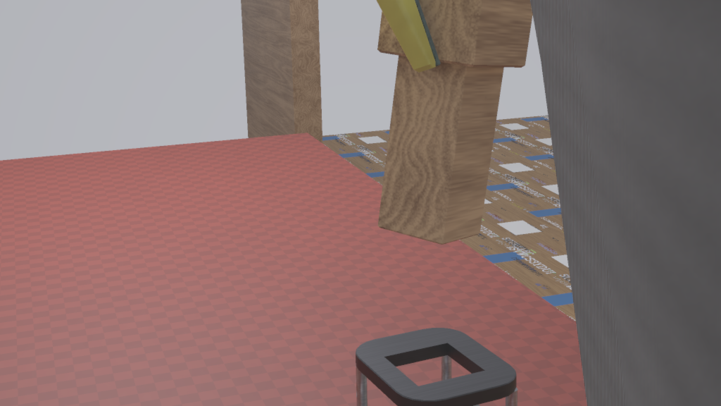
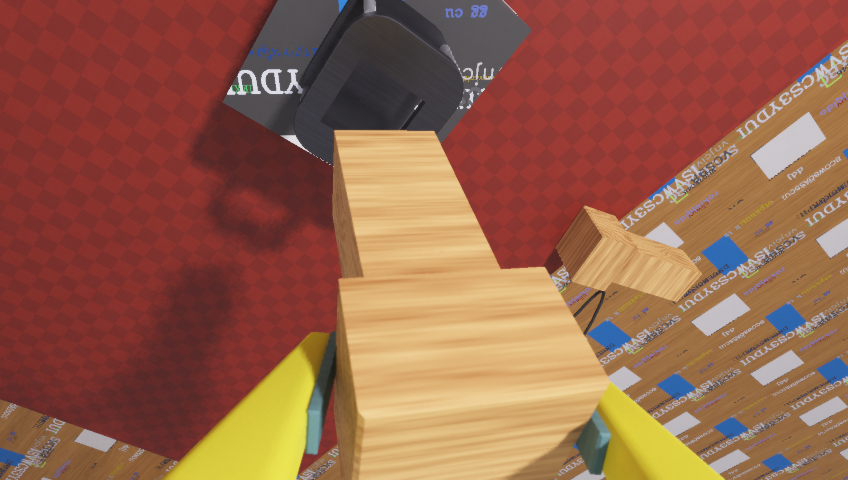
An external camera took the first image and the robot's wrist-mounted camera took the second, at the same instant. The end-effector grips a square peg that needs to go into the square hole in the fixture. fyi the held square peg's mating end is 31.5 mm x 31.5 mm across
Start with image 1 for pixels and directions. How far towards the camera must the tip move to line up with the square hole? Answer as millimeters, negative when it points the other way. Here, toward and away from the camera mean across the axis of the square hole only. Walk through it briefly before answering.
Image 1: tip at [429, 231], square hole at [433, 363]
Image 2: tip at [380, 172], square hole at [372, 111]
Let g be the gap along the axis, d the offset away from image 1's camera, and s the offset to the right in image 1
s ≈ -1.8 mm
In image 1 it looks 54.8 mm out along the axis: 0.9 g + 0.43 d = 54.8
In image 2 it looks 1.7 mm across the axis (right is positive): 0.91 d + 0.42 s = 1.7
Solving: g = 59.6 mm, d = 2.7 mm
Final answer: 2.7

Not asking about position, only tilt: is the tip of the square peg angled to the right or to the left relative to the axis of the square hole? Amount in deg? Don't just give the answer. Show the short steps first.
Tip at [429, 231]
50 mm back along its center line: [444, 113]
If it were straight, that would be at [428, 113]
The difference has a component of 16.0 px to the right
At about 2.46 px/mm, that's 16.0 / 2.46 = 6.5 mm
Its tail end leans asin(6.5 / 50) = 7° that way, so its tip points to the left
Final answer: 7 degrees left

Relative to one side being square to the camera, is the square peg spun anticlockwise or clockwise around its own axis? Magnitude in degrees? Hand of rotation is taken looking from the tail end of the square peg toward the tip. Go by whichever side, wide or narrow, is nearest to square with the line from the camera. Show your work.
Across its tip, its midline runs from [399, 223] to [460, 239]
Square to the camera, that would run from [393, 226] to [464, 236]
So it's rolled about 29° clockwise
Final answer: 29 degrees clockwise

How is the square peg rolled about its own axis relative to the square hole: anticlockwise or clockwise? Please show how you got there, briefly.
Across its tip, its midline runs from [399, 223] to [460, 239]
Matched to the square hole, that would run from [412, 222] to [446, 240]
So it's rolled about 30° anticlockwise
Final answer: Anticlockwise

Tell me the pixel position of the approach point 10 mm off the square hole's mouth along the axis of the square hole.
[433, 342]

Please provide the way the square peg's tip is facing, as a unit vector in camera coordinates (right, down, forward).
[-0.11, 0.97, 0.21]

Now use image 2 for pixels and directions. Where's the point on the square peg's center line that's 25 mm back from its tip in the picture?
[394, 218]

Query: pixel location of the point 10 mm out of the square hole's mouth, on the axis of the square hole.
[373, 121]

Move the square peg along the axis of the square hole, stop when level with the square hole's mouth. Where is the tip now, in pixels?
[376, 105]

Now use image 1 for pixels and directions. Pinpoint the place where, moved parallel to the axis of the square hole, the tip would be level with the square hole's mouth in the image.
[429, 360]

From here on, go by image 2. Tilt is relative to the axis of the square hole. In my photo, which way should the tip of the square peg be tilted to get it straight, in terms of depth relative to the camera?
Away from the camera

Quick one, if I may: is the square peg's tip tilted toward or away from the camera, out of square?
Toward
